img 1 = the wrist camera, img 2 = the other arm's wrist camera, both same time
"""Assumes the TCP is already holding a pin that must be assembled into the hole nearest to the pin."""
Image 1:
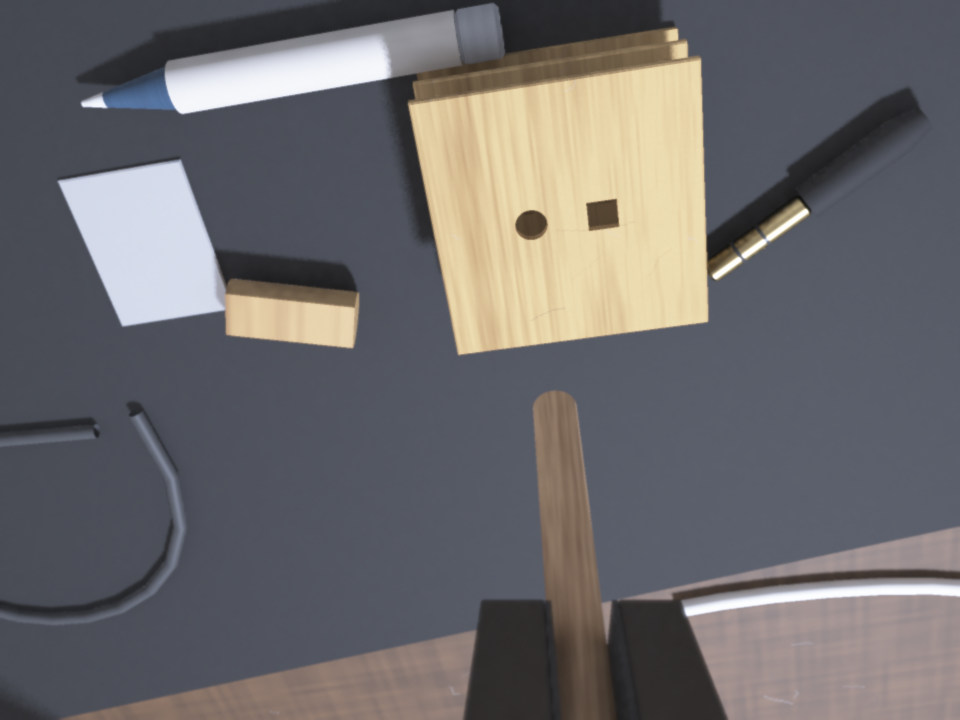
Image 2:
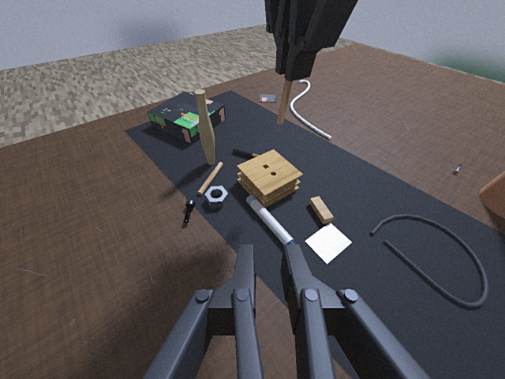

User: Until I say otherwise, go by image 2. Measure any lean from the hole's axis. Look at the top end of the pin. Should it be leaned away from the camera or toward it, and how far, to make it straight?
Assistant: Toward the camera, 2 degrees

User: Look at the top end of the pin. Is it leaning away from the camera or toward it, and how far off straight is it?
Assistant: Away from the camera, 2 degrees

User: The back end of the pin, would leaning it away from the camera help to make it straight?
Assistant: No

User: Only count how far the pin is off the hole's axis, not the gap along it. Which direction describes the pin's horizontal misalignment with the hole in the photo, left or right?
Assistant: Left

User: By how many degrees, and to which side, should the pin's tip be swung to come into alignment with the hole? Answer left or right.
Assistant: 3 degrees, right

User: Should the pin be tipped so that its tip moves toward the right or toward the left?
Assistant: Its tip should move toward the right.

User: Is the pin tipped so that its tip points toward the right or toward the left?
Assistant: Its tip points toward the left.
